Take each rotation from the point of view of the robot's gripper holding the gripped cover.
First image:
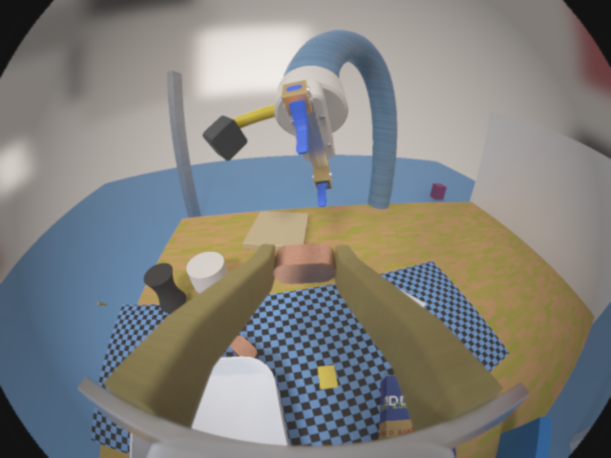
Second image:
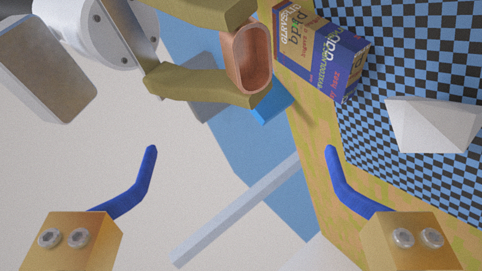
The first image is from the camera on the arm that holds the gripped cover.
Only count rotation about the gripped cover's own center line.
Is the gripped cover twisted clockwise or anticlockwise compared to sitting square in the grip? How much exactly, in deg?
7° anticlockwise
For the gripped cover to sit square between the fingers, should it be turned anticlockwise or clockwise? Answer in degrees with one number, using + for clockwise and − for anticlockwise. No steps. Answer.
+7
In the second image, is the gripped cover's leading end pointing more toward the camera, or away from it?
toward
